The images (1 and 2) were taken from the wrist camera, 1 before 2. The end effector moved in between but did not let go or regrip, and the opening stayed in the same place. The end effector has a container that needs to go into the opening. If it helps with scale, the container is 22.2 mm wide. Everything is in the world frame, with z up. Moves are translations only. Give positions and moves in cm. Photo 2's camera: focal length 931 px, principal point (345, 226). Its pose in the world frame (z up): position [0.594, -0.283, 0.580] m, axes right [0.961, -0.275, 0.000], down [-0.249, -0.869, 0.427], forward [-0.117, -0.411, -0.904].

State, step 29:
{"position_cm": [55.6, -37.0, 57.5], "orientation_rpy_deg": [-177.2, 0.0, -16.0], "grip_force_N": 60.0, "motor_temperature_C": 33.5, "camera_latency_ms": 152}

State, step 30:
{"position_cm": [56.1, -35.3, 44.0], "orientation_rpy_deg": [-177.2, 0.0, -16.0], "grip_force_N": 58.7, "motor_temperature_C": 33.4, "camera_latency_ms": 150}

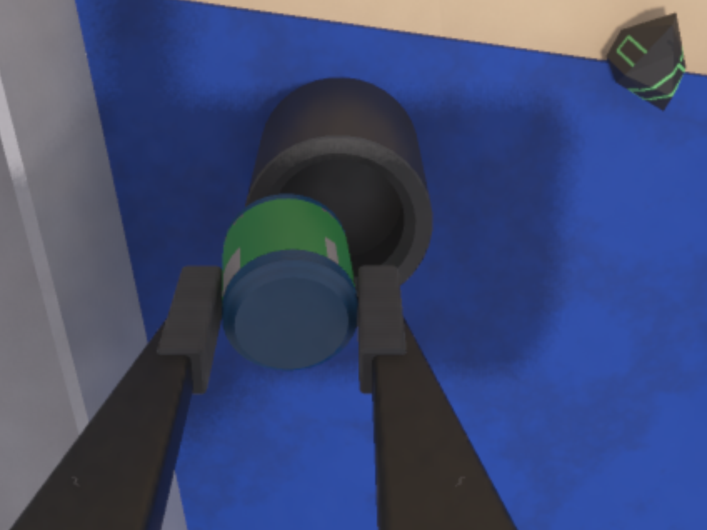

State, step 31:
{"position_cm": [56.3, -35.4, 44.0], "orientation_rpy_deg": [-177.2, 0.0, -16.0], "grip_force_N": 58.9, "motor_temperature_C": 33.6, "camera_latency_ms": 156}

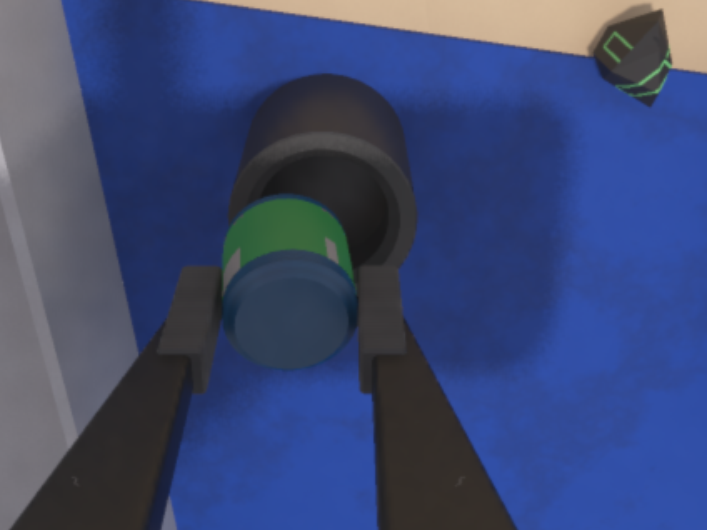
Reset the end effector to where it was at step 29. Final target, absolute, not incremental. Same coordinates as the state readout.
[55.6, -37.0, 57.5]
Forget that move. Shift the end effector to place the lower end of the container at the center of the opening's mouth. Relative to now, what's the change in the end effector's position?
[0.7, 0.0, -0.4]
